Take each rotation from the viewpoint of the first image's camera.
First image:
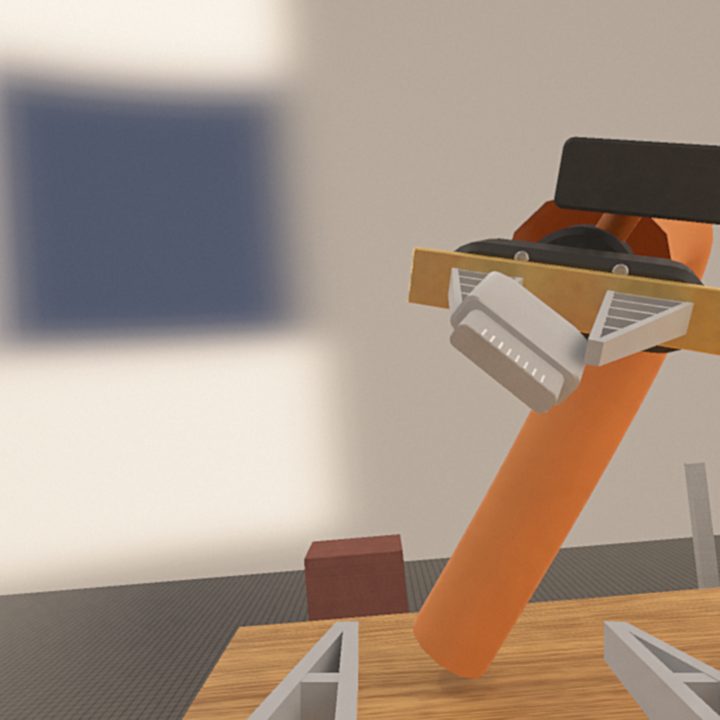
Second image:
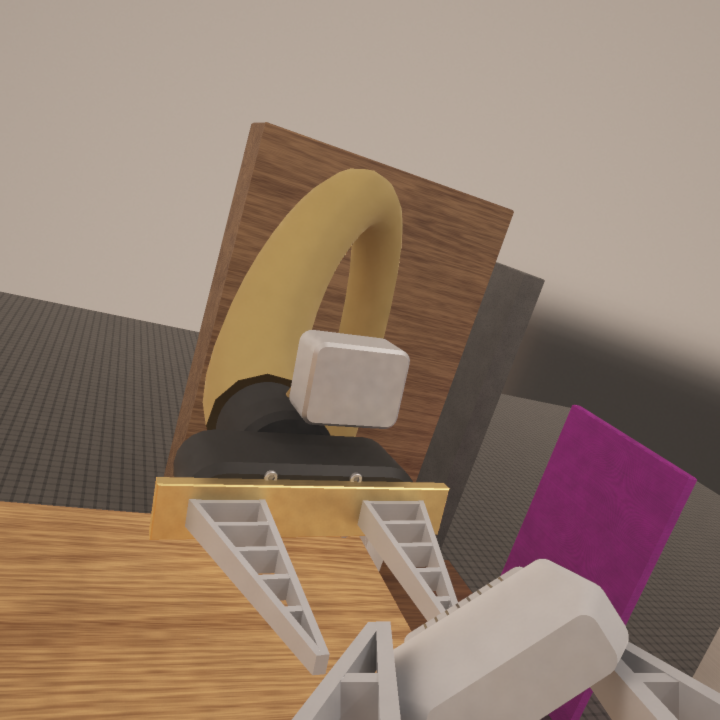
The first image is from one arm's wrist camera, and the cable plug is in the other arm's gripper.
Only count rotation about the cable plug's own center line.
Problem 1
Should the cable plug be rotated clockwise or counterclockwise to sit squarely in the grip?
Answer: Counterclockwise
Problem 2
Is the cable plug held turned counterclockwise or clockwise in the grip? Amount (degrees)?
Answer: 31° clockwise
